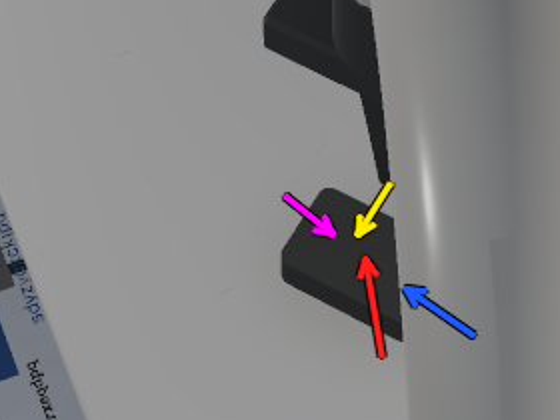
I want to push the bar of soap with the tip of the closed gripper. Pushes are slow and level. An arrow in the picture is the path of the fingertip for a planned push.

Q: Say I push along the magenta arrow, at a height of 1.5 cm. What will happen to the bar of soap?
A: It slides along with almost no turn.
